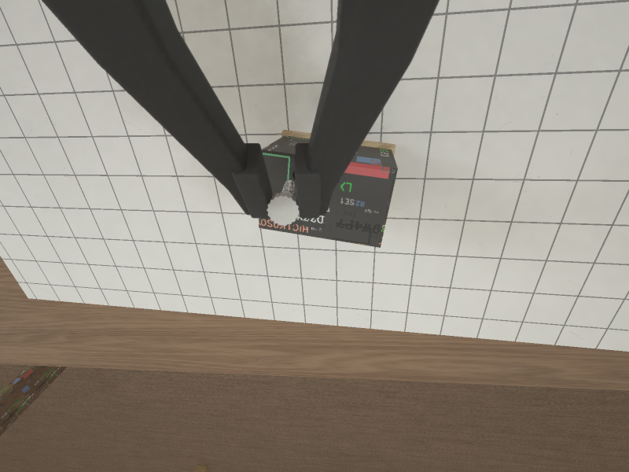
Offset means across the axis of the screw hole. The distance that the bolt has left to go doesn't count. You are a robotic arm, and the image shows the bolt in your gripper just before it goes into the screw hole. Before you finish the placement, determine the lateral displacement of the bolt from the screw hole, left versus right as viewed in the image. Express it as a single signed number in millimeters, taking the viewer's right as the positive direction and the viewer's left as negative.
-2.3 mm
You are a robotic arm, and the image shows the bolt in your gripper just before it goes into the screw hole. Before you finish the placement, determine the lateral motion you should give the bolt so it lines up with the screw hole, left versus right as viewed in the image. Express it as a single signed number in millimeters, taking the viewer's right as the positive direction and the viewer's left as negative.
+2.3 mm
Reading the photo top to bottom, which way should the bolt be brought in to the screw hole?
Toward the top
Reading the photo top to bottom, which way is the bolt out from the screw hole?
Toward the bottom
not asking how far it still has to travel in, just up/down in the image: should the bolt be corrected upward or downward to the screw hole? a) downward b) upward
b
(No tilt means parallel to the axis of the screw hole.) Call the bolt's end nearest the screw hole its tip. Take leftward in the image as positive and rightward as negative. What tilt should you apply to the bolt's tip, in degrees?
-9°
